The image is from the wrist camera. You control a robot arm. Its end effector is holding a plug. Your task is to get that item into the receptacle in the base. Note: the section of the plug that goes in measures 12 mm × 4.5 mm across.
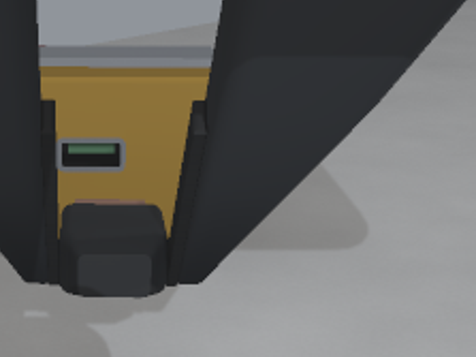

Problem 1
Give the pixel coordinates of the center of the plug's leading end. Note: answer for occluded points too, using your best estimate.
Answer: (109, 212)
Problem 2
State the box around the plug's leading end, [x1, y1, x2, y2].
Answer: [74, 198, 145, 225]
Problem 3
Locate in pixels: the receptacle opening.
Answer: (90, 155)
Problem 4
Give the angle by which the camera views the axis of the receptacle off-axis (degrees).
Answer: 12.9 degrees
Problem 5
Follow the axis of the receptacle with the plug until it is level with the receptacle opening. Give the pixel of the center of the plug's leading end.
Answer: (104, 152)
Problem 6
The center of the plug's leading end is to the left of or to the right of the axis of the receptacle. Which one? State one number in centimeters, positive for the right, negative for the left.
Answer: 0.28
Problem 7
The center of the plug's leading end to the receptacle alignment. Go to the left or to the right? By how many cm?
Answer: left, 0.28 cm
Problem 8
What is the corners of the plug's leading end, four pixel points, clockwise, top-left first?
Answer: (74, 198), (145, 199), (144, 225), (74, 224)
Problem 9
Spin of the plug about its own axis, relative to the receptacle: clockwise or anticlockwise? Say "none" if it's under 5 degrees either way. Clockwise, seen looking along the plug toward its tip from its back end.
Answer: none
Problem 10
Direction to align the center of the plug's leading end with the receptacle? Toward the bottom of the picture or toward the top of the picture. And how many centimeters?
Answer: down, 0.05 cm
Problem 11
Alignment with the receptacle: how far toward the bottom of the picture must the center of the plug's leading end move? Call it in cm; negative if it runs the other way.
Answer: 0.05
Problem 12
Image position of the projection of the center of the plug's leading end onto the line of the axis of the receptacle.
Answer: (92, 215)
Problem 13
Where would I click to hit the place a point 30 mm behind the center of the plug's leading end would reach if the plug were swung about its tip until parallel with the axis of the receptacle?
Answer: (114, 270)
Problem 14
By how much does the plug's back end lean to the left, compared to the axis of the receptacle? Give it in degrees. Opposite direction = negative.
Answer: 0.1
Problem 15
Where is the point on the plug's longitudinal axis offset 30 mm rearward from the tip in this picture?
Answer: (114, 270)
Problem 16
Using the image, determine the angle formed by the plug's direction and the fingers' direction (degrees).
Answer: 46.9 degrees
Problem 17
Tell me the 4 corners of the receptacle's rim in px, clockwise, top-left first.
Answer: (61, 143), (120, 143), (120, 166), (61, 166)
